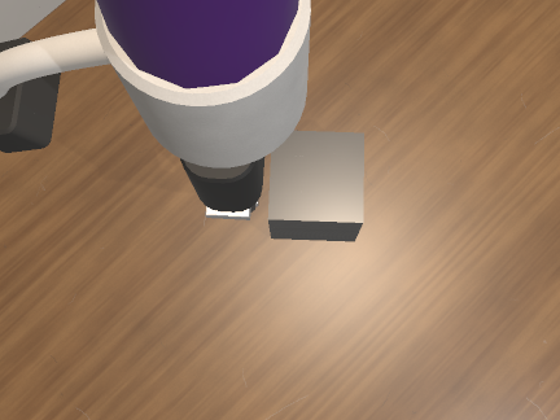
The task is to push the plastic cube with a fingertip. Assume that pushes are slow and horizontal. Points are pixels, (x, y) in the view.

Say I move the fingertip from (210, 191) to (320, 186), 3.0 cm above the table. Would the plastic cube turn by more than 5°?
No

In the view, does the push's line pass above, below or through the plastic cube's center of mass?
Through it

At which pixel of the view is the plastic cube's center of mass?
(315, 188)

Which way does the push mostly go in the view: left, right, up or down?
right
